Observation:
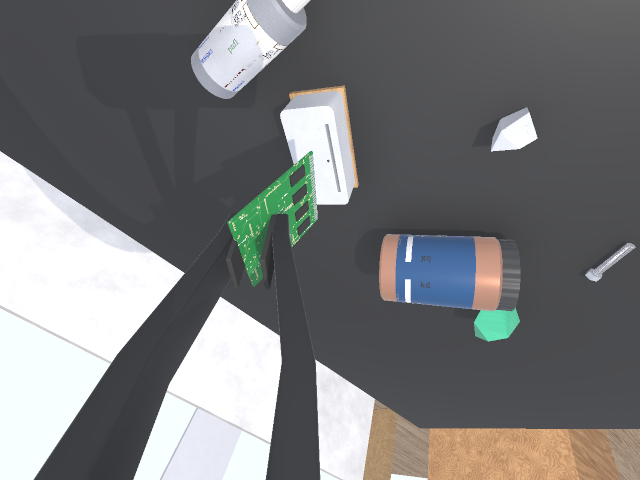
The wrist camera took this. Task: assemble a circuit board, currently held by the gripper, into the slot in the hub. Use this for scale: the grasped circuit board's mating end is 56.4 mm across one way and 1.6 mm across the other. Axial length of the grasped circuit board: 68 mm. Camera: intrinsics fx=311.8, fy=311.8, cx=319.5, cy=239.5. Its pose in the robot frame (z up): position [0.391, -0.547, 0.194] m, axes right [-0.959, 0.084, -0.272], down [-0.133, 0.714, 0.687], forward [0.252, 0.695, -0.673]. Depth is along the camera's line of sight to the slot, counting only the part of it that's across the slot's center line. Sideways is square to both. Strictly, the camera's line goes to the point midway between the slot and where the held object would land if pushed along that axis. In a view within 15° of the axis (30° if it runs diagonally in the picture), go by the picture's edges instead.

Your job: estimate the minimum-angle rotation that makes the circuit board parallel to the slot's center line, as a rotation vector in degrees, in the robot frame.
[4, -19, 0]
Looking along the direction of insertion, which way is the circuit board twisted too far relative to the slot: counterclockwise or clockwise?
clockwise
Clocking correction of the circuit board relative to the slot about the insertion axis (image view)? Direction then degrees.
CCW 11.3 deg
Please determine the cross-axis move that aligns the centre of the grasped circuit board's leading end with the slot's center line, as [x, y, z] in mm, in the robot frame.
[-0.7, 6.2, 0.0]
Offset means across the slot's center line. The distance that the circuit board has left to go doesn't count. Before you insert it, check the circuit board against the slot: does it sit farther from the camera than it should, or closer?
Closer
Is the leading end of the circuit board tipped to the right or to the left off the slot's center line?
Right
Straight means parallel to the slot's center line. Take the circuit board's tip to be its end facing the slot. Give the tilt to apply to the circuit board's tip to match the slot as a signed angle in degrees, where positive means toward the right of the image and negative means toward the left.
-15.8°
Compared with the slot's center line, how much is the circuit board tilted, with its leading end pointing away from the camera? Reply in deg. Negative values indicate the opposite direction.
-12.0
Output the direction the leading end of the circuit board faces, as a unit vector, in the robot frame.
[-0.33, -0.06, -0.94]
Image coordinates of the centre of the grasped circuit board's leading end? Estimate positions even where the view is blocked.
(314, 188)
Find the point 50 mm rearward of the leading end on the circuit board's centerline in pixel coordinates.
(263, 237)
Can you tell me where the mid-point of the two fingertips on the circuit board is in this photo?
(261, 228)
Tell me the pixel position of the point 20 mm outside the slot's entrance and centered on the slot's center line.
(326, 175)
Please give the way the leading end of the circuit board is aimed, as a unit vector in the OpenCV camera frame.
[0.57, -0.65, 0.51]
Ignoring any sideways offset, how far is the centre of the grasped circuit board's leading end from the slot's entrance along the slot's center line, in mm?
45.8 mm
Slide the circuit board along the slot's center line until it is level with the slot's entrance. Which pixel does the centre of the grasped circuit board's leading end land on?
(332, 153)
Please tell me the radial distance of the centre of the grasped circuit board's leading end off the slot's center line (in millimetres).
6.3 mm
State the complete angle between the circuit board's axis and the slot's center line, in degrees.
19.7°
